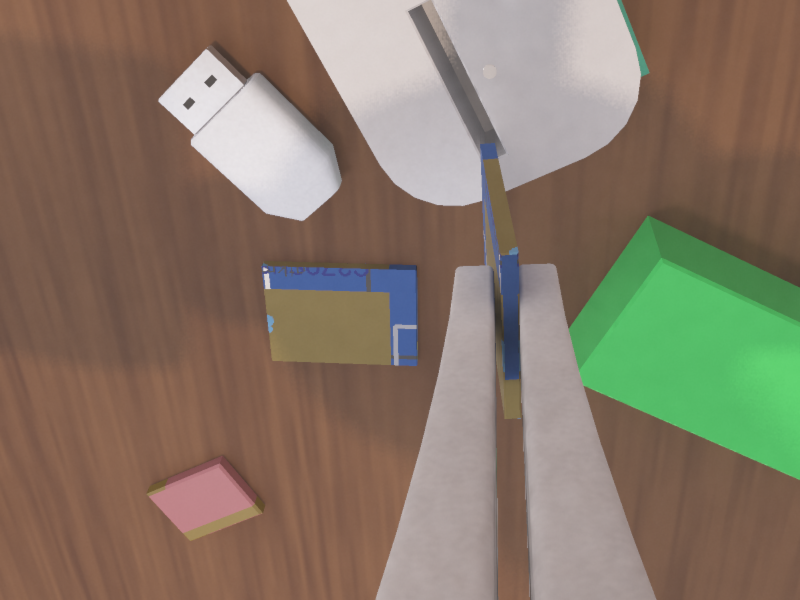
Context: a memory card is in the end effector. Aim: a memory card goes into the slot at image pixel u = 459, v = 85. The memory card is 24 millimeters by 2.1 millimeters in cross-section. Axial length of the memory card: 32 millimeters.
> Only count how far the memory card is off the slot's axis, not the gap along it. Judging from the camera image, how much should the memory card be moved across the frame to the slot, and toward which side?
5.3 mm toward the left

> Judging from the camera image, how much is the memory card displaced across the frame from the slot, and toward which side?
5.3 mm toward the right

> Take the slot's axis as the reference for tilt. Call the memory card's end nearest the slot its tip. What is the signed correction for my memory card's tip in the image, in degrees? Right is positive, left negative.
5°

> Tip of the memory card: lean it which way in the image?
Right

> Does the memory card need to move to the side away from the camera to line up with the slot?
No

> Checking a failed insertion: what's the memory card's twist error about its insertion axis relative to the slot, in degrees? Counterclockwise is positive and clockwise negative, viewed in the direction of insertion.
-23°

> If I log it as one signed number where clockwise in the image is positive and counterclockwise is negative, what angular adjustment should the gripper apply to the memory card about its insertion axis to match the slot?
-23°

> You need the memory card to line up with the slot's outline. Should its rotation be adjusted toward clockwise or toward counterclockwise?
It should be adjusted toward counterclockwise.
